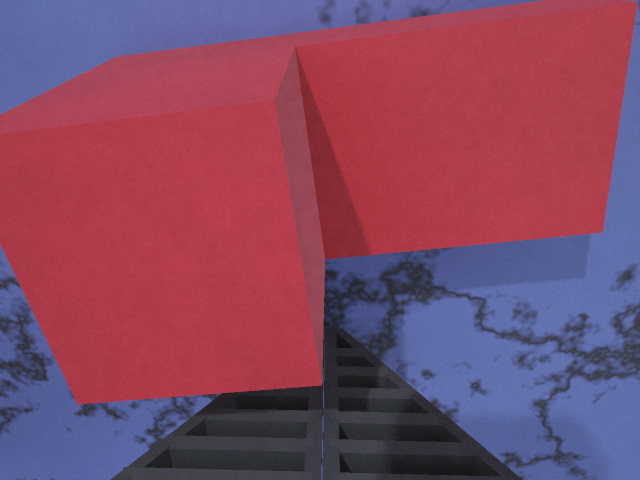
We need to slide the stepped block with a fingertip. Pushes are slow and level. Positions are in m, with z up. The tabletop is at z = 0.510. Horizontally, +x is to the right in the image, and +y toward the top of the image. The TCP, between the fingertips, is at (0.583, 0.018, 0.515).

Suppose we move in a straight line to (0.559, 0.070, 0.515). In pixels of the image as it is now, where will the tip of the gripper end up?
(213, 159)

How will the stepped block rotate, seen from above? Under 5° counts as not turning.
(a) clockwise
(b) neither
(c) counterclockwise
a
